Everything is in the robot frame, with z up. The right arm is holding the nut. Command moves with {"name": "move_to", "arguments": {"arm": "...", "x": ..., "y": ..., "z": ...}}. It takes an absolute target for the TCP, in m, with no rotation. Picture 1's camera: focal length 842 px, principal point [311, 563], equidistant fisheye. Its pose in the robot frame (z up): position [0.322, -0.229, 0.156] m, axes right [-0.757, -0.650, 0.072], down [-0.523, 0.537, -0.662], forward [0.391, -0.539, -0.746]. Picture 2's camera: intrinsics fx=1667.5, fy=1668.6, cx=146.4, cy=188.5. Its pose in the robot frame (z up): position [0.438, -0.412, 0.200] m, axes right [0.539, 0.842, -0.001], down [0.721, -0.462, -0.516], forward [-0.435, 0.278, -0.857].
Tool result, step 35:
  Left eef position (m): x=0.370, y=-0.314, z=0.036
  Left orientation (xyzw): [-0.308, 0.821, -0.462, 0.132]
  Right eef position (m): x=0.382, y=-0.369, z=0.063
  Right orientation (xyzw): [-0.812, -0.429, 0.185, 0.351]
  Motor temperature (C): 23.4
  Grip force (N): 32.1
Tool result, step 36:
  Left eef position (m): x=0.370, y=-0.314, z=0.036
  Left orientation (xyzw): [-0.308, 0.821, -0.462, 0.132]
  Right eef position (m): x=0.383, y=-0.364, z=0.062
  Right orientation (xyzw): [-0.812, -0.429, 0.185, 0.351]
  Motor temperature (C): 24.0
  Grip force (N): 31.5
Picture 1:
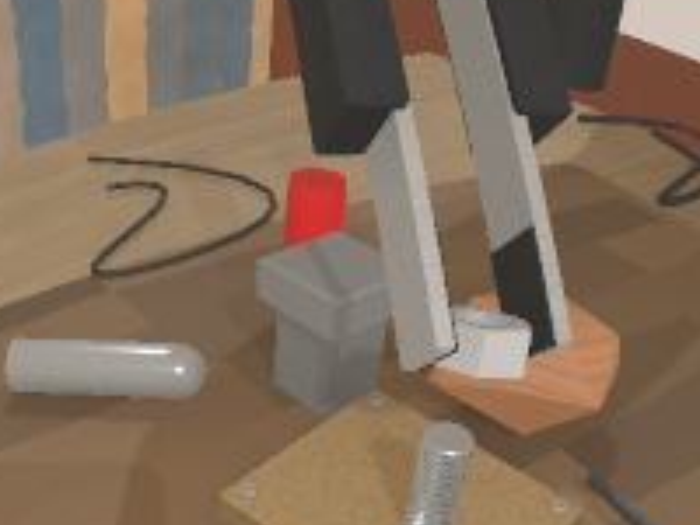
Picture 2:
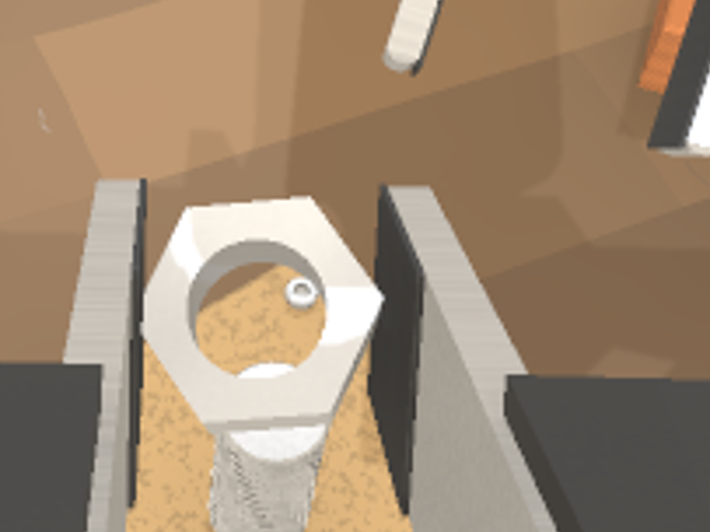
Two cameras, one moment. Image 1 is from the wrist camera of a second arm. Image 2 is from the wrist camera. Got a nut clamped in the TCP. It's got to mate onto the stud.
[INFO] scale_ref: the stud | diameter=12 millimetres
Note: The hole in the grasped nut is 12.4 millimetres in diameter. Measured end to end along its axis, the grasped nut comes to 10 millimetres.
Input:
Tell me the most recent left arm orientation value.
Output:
[-0.308, 0.821, -0.462, 0.132]

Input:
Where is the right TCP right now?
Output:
x=0.383, y=-0.364, z=0.062

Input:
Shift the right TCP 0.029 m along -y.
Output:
{"name": "move_to", "arguments": {"arm": "right", "x": 0.383, "y": -0.393, "z": 0.062}}

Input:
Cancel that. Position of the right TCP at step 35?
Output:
x=0.382, y=-0.369, z=0.063
